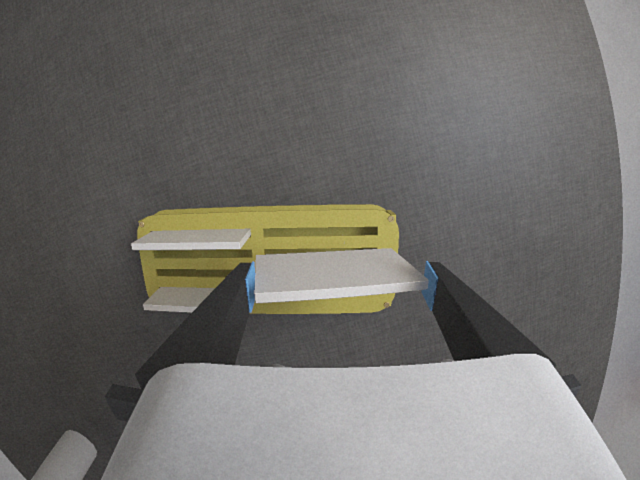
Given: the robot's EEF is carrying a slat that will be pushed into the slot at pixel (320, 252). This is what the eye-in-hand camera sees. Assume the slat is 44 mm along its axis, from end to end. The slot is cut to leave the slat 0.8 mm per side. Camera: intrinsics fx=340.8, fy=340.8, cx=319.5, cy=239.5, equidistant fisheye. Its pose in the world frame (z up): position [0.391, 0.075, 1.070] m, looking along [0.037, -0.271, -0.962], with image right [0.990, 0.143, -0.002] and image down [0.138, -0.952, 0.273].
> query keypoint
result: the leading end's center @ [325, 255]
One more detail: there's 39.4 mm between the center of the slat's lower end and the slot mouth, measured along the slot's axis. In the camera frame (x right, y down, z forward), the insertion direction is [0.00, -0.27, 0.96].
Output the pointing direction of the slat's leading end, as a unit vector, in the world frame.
[-0.17, -0.02, -0.99]
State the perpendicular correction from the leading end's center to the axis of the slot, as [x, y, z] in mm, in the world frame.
[-0.8, -11.6, 0.0]
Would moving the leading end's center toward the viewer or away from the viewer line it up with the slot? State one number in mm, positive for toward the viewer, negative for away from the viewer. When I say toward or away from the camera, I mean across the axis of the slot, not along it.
-11.3
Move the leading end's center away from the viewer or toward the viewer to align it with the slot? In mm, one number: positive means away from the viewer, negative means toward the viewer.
+11.3
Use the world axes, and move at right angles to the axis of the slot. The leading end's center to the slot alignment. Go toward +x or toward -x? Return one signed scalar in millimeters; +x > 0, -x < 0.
-0.8
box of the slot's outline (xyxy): [264, 247, 377, 257]
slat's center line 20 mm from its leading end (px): [334, 269]
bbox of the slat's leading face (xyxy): [255, 248, 391, 262]
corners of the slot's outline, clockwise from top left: [264, 249], [377, 247], [377, 256], [264, 257]
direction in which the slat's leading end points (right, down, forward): [-0.17, -0.27, 0.95]
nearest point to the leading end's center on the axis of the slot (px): [320, 276]
